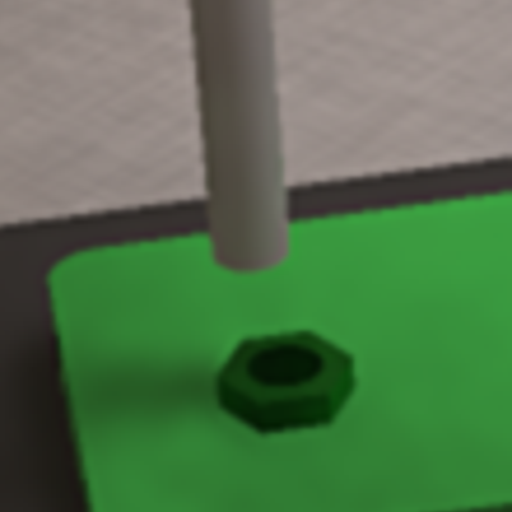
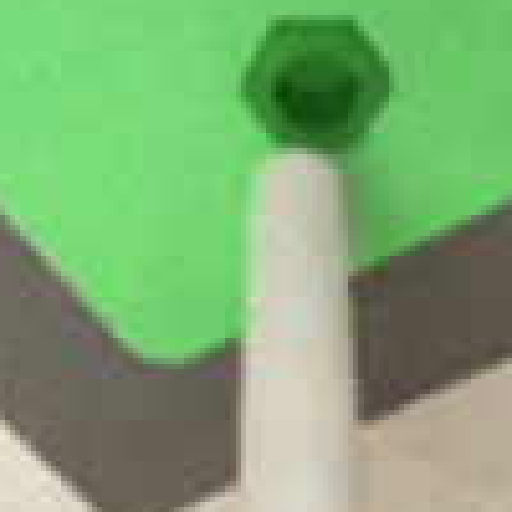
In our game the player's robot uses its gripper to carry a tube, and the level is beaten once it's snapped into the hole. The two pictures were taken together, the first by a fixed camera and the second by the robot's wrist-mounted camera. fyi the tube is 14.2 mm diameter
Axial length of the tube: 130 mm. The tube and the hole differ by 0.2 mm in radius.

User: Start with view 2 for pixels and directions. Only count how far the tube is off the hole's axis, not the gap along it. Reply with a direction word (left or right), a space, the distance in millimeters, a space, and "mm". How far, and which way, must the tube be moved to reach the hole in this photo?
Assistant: right 3.3 mm
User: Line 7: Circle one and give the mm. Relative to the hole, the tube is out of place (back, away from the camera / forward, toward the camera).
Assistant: Back, away from the camera, 6.9 mm
